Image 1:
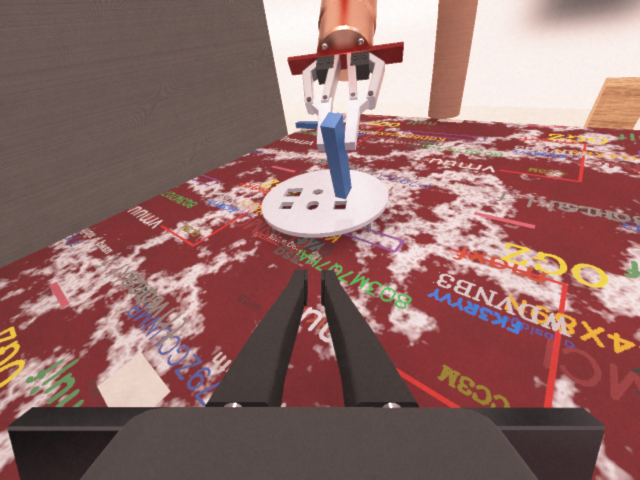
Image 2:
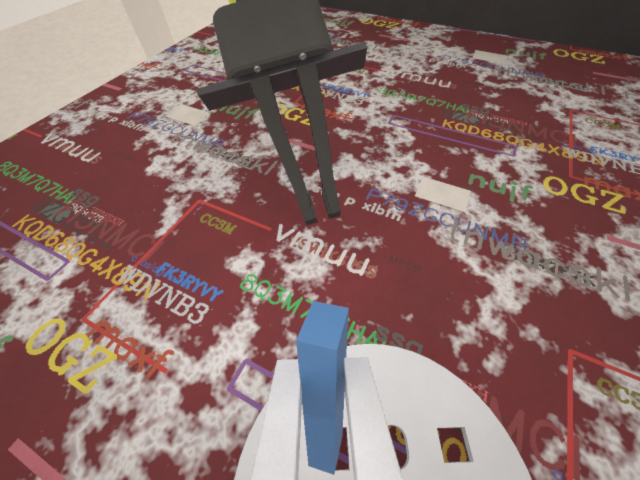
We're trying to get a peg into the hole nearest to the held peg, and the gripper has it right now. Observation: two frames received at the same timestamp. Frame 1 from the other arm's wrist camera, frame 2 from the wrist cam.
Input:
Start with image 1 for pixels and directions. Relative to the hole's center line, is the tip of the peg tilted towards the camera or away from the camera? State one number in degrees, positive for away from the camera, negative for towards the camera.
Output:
22
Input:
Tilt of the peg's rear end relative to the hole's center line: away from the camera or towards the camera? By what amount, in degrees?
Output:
towards, 22 deg
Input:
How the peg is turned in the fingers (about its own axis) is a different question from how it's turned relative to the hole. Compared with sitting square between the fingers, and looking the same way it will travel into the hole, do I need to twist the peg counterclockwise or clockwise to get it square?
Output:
counterclockwise
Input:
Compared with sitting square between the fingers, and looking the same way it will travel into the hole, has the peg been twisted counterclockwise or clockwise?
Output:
clockwise
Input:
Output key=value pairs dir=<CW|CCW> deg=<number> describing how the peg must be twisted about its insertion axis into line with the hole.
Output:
dir=CCW deg=17
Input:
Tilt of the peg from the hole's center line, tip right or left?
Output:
right
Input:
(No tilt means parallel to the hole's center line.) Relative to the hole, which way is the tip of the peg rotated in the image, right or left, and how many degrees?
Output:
Right, 4 degrees
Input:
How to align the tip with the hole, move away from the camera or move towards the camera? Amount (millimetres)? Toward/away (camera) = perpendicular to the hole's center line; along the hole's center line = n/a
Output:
away, 0.4 mm
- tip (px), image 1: [343, 192]
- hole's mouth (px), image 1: [340, 205]
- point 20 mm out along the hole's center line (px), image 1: [338, 188]
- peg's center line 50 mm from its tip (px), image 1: [337, 155]
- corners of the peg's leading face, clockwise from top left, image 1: [341, 185], [351, 187], [346, 199], [335, 197]
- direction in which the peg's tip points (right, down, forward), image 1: [0.18, 0.49, 0.85]
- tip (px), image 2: [326, 450]
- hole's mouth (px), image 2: [335, 448]
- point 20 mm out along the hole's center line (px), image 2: [336, 449]
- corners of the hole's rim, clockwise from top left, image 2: [321, 427], [347, 427], [349, 470], [322, 471]
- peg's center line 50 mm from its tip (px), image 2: [325, 390]
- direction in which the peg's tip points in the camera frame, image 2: [0.02, 0.84, 0.54]
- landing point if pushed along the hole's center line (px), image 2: [325, 449]
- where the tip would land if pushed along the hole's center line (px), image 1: [344, 204]
